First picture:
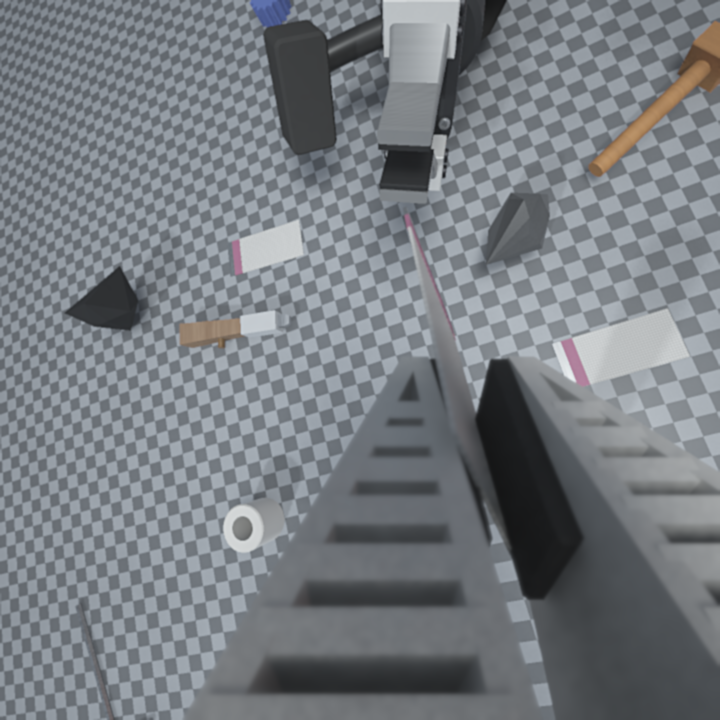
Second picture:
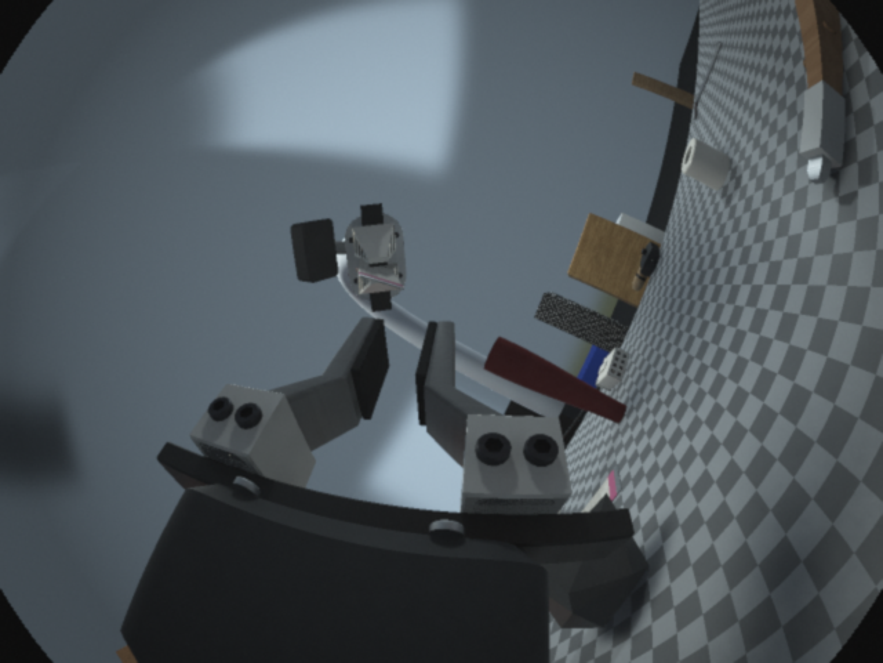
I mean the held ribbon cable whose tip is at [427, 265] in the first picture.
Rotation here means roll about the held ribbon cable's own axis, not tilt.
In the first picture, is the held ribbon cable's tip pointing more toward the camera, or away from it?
Away
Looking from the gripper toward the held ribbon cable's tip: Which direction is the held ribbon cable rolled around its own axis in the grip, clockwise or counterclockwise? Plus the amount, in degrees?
25 degrees counterclockwise
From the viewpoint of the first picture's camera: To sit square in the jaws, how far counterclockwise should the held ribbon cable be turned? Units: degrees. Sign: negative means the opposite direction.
-25
